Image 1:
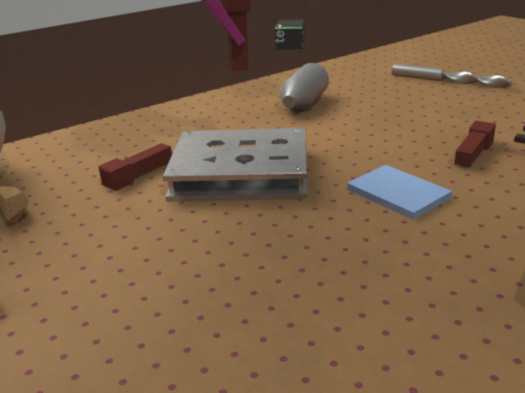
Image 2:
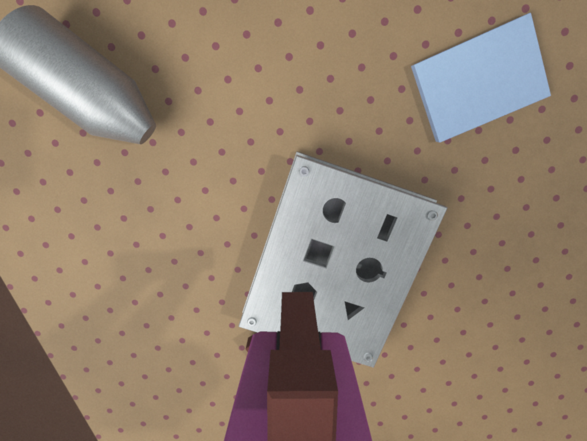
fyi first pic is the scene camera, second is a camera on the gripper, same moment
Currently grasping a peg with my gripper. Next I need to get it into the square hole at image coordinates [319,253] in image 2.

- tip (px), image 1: (238, 68)
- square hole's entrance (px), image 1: (247, 142)
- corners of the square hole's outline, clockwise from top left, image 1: (240, 139), (256, 139), (255, 146), (238, 146)
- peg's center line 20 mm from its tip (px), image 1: (237, 38)
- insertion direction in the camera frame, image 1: [0.05, 0.87, 0.48]
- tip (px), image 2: (297, 305)
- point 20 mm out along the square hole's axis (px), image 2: (321, 270)
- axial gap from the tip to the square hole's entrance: 49.9 mm
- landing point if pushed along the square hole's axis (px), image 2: (297, 253)
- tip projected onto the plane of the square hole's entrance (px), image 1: (243, 137)
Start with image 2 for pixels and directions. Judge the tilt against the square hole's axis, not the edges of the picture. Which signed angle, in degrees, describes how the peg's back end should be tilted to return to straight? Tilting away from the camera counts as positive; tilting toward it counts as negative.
+2°
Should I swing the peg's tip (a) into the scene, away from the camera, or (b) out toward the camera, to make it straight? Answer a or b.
b
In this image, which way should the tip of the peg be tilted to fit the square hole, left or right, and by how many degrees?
Right, 2 degrees
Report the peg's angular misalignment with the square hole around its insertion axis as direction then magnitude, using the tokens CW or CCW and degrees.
CCW 18
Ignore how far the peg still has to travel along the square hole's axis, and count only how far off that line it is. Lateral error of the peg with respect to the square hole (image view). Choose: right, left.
Left
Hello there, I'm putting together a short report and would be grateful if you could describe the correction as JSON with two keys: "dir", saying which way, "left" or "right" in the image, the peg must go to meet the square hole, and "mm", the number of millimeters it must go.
{"dir": "right", "mm": 10.1}
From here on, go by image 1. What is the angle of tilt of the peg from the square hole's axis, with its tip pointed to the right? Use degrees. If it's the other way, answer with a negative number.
-2
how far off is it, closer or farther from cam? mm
farther, 9.8 mm
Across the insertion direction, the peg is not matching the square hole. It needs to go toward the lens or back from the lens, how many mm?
Toward the lens, 9.8 mm.
